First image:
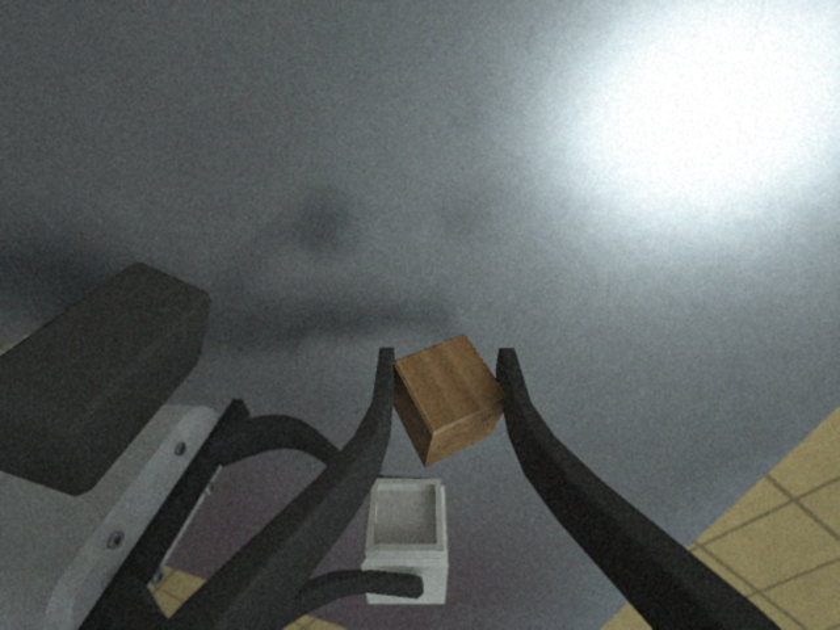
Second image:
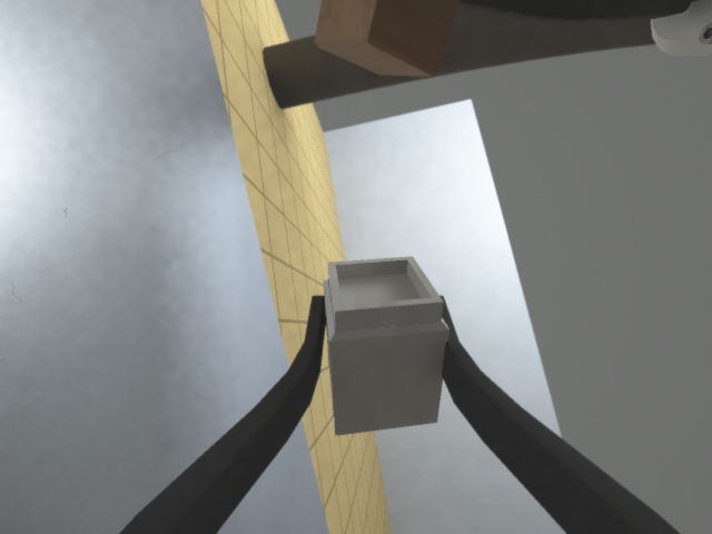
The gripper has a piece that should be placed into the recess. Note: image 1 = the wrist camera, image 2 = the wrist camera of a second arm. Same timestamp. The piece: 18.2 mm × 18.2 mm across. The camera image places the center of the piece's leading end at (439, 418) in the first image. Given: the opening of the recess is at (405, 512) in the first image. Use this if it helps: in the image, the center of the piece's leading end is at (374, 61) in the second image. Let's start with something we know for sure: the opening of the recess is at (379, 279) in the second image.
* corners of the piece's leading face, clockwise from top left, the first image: (394, 403), (452, 378), (486, 434), (425, 465)
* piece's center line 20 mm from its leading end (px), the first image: (450, 379)
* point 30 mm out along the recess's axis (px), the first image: (403, 454)
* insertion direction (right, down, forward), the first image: [0.00, 0.81, 0.59]
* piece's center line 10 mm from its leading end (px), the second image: (388, 3)
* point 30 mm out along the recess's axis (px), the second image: (381, 145)
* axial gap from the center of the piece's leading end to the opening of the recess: 44.9 mm
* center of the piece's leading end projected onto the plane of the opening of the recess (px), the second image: (372, 262)
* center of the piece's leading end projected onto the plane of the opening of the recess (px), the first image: (435, 512)

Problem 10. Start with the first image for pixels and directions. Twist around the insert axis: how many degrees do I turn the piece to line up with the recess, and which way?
28°, clockwise

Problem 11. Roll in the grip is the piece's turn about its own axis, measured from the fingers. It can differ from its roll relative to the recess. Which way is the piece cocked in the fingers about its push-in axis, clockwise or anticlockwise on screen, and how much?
anticlockwise, 27°

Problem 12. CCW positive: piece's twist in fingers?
+27°

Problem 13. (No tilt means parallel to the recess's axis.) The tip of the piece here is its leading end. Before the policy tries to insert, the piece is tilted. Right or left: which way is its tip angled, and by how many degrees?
Left, 4 degrees

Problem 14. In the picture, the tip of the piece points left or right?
left

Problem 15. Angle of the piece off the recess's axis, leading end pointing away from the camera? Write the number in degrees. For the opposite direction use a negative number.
16

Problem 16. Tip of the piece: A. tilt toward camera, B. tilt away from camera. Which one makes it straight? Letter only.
A

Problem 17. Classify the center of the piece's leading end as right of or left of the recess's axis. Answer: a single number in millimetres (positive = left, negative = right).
-9.4

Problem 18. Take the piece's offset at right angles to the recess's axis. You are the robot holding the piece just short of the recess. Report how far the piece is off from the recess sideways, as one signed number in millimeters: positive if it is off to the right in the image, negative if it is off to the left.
+9.4 mm

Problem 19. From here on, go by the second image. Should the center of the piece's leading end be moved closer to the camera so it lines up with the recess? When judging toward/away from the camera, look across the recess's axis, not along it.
yes

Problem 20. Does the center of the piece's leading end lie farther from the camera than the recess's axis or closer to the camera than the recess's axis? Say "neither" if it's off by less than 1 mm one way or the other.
farther

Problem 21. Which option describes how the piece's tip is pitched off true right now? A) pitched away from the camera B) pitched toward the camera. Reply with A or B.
B

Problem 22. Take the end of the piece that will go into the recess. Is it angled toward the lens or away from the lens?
Toward the lens
